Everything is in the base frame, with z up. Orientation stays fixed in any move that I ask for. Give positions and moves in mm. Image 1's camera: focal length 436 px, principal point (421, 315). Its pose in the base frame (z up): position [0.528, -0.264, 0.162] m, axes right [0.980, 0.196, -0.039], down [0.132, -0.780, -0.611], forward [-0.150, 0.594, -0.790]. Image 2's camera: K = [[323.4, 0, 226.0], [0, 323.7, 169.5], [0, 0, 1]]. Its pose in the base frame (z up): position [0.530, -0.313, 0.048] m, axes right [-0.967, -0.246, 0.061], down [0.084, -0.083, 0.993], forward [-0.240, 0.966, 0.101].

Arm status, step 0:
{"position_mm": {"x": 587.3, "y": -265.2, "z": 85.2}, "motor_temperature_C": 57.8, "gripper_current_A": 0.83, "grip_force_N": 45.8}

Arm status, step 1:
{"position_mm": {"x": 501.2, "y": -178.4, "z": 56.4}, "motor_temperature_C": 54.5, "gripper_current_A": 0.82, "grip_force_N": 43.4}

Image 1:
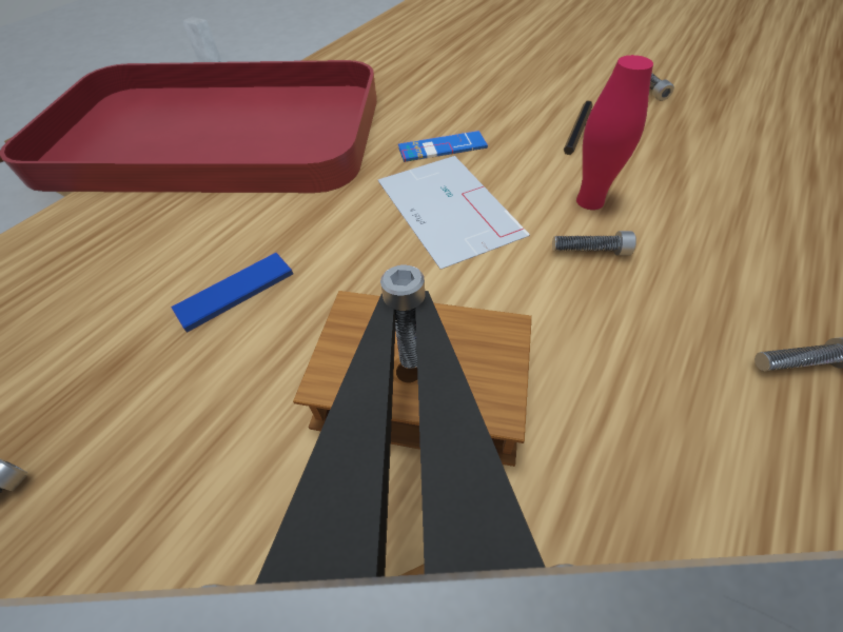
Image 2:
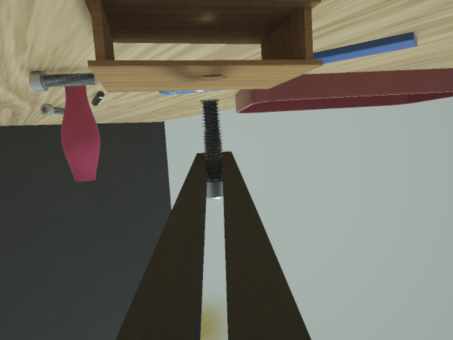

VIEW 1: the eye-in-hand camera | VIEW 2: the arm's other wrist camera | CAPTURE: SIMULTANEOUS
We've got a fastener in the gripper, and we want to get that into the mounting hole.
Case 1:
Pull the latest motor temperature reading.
54.5 C
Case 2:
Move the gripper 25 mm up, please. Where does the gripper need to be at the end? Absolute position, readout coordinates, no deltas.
{"x": 501.2, "y": -178.4, "z": 81.4}
